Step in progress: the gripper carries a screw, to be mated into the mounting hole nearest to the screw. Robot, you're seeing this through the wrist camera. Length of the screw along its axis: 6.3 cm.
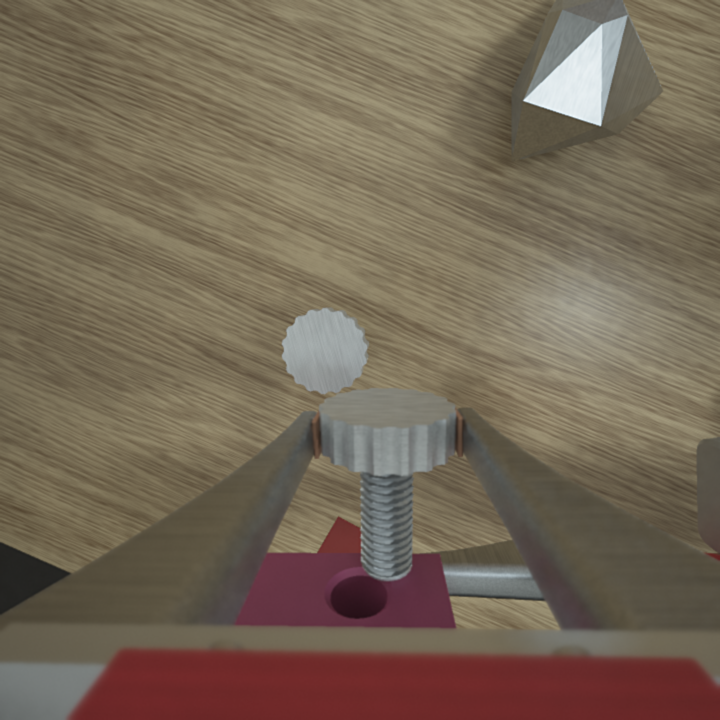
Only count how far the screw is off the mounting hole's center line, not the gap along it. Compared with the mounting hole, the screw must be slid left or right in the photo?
Left
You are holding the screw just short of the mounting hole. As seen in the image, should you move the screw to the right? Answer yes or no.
No
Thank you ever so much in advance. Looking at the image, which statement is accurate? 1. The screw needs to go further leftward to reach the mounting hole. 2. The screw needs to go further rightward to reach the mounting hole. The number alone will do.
1
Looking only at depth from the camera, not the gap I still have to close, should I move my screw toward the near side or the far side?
Toward the near side.
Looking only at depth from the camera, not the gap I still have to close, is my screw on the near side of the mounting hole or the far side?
It's on the far side.
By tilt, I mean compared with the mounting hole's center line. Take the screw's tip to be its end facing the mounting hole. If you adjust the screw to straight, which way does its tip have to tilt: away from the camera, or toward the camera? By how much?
Toward the camera, 2 degrees
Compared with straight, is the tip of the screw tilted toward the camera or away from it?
The tip is tilted 2° away from the camera.
